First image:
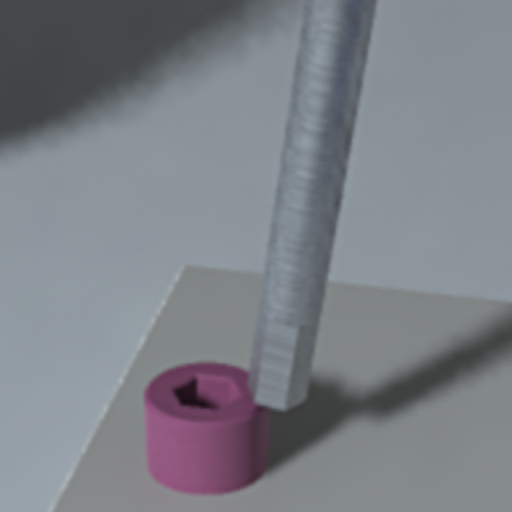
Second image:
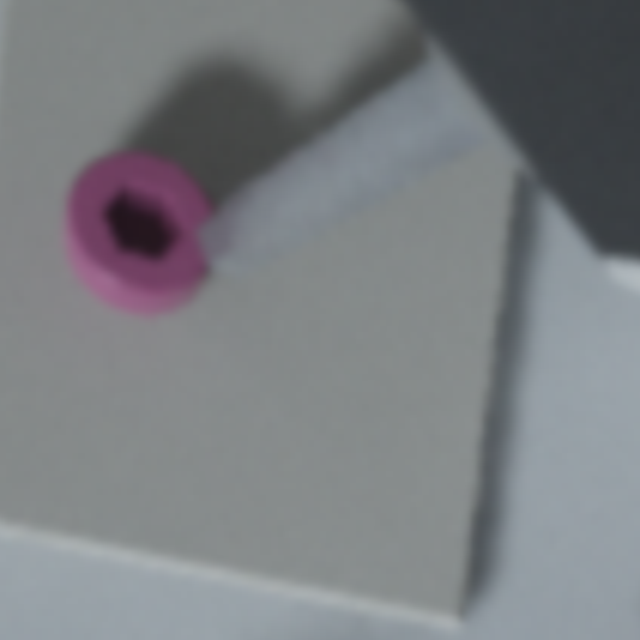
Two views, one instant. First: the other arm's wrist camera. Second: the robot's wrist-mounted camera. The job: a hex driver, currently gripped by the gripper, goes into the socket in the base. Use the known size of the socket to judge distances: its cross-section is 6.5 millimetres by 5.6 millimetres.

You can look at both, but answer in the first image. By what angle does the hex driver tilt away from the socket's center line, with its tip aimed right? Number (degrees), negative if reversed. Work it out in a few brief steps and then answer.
Tip at [275, 395]
30 mm back along its center line: [322, 113]
If it were straight, that would be at [278, 95]
The difference has a component of 43.6 px right
At about 11.63 px/mm, that's 43.6 / 11.63 = 3.7 mm
Its upper end leans asin(3.7 / 30) = 7° that way, so its tip points left
Answer: -7

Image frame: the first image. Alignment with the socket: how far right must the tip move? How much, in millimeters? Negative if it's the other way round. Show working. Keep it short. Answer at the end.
Tip at [275, 395], socket at [206, 391]
Gap along the axis ≈ 0.5 mm
Pushed straight in, it lands at [275, 400]
Its miss has a component of 69.6 px right
Scale that way ≈ 10.43 px/mm
Offset = 69.6 / 10.43 = 6.7 mm
Answer: -6.7

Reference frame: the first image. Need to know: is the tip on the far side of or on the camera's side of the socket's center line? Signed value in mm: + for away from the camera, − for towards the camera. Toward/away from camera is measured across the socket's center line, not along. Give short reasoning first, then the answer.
The first image: tip at [275, 395], socket at [206, 391]
The second image: tip at [229, 243], socket at [143, 221]
Let g be the gap along the axis, d the offset away from the first image's camera, and s the offset to the right in the first image
s ≈ 6.7 mm
In the first image it looks -0.4 mm out along the axis: 0.86 g + 0.51 d - 0.01 s = -0.4
In the second image it looks 0.8 mm out along the axis: 0.27 g + 0.91 d + 0.31 s = 0.8
Solving: g = 0.5 mm, d = -1.6 mm
Answer: -1.6

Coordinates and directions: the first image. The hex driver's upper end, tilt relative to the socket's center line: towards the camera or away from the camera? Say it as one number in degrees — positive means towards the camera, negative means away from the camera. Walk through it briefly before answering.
If it were straight, the hex driver would be seen about 59° from end-on
It's seen about 54° from end-on
Its upper end leans 59 - 54 = 5° towards the camera, so its tip points away from the camera
Answer: 5
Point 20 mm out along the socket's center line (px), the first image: [202, 199]
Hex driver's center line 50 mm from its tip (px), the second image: [400, 137]
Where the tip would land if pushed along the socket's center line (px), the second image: [228, 244]

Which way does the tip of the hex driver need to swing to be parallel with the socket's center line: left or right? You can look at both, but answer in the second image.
Right

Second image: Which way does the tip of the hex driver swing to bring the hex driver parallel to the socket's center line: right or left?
Right
